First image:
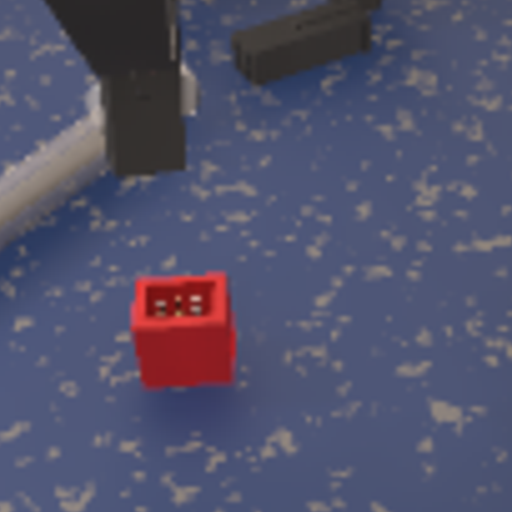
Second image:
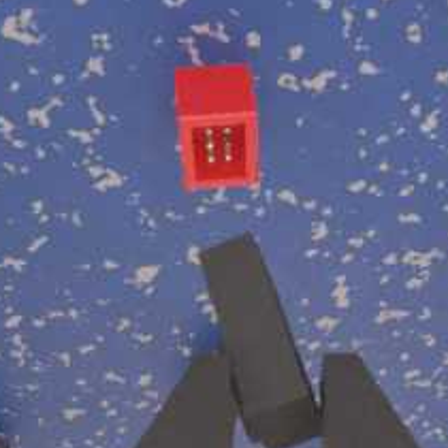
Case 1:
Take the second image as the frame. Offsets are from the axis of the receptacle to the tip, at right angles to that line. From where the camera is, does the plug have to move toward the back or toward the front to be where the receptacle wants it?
back

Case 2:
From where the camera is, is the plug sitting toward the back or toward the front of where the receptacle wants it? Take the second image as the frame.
front

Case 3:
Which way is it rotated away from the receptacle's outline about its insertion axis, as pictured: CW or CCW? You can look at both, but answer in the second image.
CCW

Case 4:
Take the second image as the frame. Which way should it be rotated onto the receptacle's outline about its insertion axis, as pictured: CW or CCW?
CW

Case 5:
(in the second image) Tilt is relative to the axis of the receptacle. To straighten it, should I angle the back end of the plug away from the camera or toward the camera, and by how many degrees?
Toward the camera, 5 degrees

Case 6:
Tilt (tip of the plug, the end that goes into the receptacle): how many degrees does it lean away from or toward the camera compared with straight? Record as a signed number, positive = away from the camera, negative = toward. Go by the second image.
-5°

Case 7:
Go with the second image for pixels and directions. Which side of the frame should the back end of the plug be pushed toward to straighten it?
Left

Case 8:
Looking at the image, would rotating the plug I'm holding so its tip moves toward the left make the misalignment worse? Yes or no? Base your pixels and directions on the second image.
Yes

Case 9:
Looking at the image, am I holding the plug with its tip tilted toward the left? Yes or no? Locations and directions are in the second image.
Yes

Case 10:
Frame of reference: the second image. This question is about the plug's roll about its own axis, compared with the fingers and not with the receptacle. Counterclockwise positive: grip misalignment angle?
+16°

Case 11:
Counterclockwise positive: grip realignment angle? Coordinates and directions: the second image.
-16°

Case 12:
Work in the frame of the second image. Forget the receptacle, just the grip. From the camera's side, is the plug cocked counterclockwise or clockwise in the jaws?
counterclockwise
